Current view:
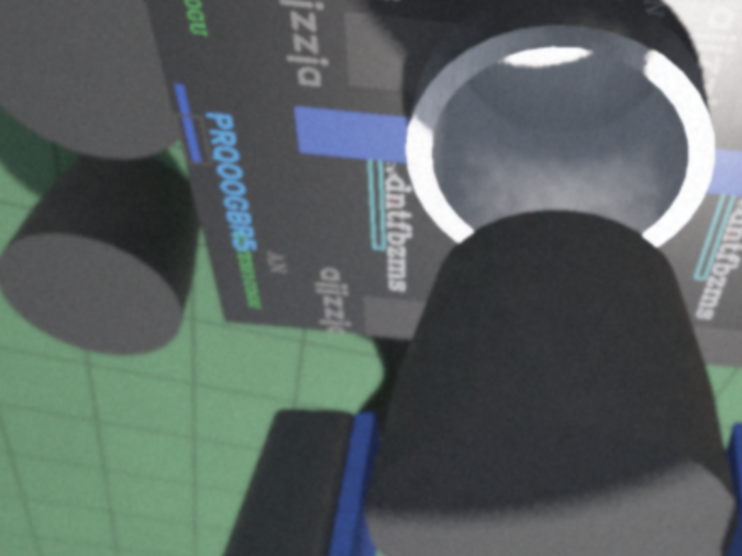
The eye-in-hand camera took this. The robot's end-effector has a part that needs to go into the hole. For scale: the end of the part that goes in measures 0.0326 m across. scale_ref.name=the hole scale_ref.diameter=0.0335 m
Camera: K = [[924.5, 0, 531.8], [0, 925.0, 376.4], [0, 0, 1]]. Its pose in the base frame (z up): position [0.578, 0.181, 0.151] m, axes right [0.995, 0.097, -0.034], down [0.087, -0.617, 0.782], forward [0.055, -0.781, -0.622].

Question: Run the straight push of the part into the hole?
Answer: Yes. It's lined up and straight, so guide it straight in.

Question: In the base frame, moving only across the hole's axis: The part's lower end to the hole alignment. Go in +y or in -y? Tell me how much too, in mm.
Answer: +y, 0.1 mm

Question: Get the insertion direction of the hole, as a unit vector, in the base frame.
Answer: [0.00, 0.00, -1.00]

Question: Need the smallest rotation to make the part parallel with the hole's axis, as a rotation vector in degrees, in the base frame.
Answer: [0, 0, 0]
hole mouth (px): (559, 165)
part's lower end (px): (556, 303)
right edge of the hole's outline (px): (689, 167)
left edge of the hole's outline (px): (430, 162)
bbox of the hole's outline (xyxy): [431, 48, 689, 258]
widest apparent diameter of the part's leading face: 245 px
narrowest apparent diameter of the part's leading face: 170 px
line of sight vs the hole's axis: 39°
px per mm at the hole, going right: 7.7
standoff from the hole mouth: 24.3 mm
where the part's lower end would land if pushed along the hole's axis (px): (559, 165)
